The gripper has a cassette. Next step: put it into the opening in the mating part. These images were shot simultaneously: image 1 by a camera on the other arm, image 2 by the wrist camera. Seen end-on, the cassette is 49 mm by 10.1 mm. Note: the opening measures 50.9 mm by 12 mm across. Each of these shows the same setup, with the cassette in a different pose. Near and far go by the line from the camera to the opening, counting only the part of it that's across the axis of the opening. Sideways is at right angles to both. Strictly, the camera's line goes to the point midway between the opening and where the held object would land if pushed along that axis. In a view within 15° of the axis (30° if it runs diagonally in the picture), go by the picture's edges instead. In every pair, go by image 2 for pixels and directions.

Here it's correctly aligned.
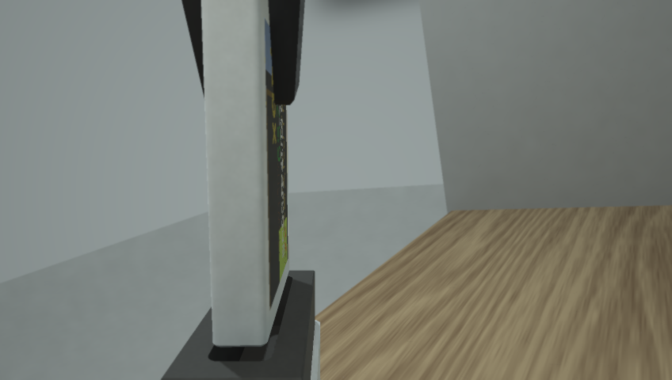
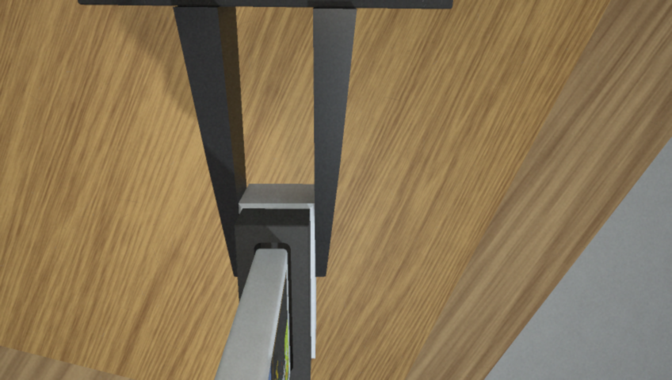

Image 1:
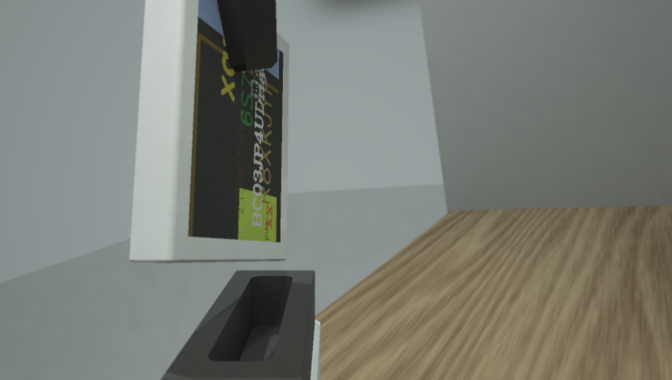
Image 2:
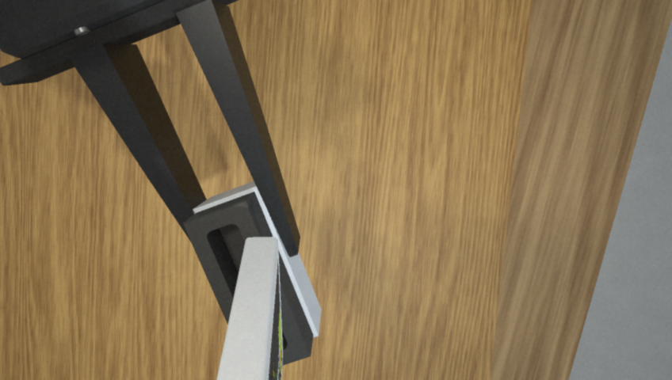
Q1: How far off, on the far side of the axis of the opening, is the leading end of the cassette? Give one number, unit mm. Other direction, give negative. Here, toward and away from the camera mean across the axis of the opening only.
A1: -5

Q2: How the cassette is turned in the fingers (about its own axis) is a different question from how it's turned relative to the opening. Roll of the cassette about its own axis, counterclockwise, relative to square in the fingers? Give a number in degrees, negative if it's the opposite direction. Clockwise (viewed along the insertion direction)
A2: 0

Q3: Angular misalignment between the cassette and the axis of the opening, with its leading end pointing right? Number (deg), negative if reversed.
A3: -11

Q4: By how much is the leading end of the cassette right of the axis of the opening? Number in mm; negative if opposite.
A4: 7
